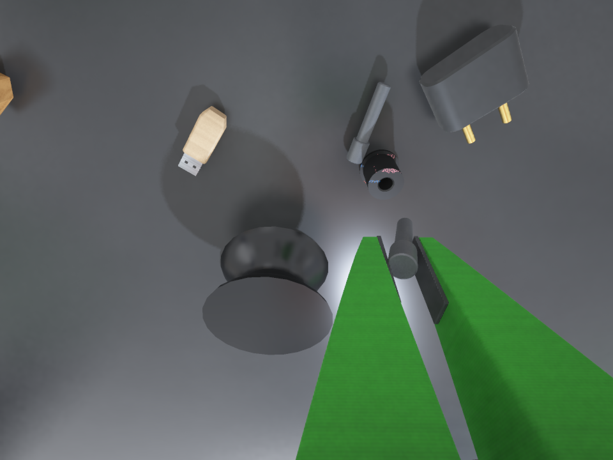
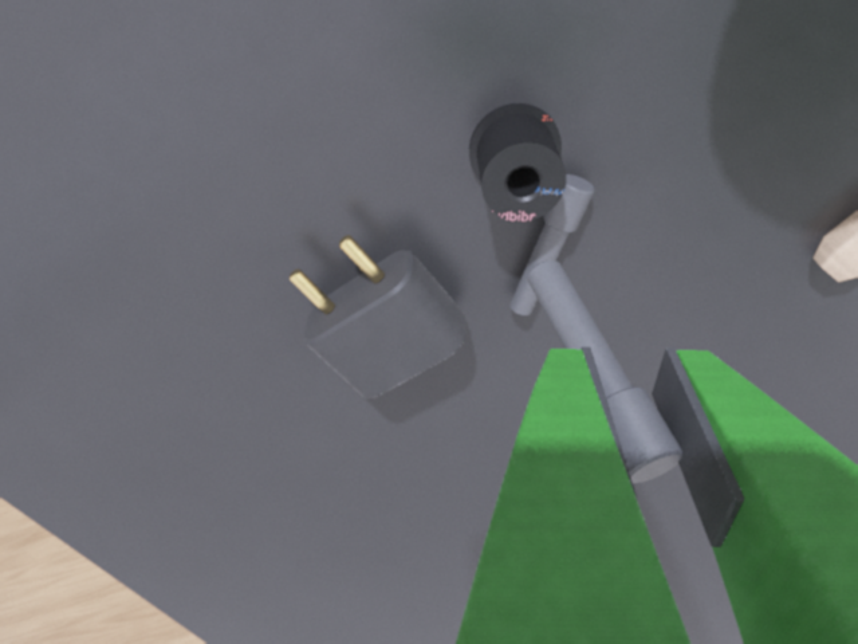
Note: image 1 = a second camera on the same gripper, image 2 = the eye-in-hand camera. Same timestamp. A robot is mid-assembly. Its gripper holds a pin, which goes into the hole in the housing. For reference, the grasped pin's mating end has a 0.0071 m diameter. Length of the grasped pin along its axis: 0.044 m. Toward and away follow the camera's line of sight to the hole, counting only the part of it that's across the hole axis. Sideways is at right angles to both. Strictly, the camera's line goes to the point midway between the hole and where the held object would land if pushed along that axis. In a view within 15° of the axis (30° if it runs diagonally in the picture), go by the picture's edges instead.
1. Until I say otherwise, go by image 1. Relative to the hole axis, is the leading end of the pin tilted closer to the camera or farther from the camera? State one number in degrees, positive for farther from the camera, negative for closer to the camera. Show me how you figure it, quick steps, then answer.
If it were straight, the pin would be seen about 41° from end-on
It's seen about 19° from end-on
Its rear end leans 41 - 19 = 22° closer to the camera, so its leading end points farther from the camera
So: 22
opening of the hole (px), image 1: (385, 184)
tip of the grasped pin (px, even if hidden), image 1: (404, 224)
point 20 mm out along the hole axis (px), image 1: (393, 203)
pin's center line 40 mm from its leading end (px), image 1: (402, 261)
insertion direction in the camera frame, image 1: [0.01, -0.62, 0.79]
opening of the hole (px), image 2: (523, 183)
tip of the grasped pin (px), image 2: (543, 271)
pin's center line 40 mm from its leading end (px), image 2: (642, 445)
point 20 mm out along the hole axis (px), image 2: (534, 223)
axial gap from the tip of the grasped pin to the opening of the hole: 39.1 mm
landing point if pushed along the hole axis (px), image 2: (520, 185)
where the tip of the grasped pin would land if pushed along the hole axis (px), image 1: (387, 184)
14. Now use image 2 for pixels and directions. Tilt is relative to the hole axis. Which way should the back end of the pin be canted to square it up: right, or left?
It should be canted left.
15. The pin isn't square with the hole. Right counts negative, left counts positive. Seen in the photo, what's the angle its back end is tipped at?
-12°
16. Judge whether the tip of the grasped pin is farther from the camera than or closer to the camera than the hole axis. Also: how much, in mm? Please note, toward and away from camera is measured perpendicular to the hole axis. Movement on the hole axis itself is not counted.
farther, 0.1 mm
